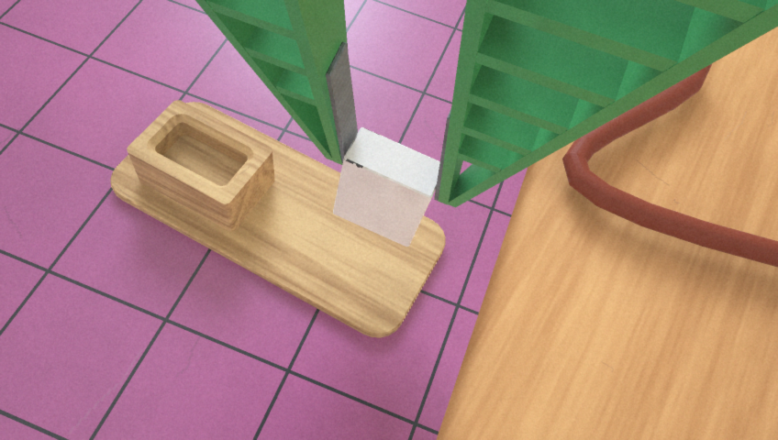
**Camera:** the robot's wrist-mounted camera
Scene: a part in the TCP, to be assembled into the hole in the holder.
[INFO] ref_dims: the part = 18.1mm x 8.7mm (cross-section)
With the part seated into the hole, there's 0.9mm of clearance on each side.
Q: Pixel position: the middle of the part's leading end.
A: [377, 215]
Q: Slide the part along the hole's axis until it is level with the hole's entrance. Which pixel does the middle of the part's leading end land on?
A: [375, 225]
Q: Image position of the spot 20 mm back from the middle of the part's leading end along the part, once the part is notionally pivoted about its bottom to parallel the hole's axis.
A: [386, 161]
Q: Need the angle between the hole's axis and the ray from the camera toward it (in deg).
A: 38°
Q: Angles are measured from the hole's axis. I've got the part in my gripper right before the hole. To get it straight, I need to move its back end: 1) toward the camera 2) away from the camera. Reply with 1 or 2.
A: 2
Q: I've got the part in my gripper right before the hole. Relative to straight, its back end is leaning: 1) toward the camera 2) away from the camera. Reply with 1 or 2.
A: 1
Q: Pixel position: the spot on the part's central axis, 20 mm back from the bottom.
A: [394, 165]
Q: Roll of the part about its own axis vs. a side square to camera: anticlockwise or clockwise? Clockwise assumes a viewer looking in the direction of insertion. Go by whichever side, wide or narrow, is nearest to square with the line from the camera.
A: clockwise
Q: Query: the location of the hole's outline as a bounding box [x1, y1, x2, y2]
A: [150, 116, 249, 184]
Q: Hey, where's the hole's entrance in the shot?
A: [200, 149]
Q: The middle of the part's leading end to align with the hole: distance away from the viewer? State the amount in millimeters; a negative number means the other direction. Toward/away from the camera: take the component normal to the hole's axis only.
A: 23.4
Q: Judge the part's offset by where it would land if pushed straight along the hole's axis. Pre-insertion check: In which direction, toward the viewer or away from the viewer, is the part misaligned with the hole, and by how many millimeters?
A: Toward the viewer, 23.4 mm
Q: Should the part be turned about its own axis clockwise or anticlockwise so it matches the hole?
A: clockwise
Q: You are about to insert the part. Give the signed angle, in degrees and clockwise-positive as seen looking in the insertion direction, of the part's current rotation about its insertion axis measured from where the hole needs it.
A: -6°
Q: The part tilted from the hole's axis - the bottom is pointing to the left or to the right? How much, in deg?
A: left, 4°
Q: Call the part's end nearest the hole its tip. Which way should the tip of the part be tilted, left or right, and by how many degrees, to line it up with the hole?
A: Right, 4 degrees
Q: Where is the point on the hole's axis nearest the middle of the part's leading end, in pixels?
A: [197, 137]
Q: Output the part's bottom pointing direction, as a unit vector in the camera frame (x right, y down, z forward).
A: [-0.19, 0.47, 0.86]
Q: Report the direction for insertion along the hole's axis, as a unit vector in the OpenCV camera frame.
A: [-0.11, 0.51, 0.86]
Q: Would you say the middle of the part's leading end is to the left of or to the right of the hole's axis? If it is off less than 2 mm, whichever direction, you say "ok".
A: right
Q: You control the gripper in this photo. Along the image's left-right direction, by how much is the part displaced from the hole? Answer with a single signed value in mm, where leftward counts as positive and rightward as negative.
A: -38.4 mm
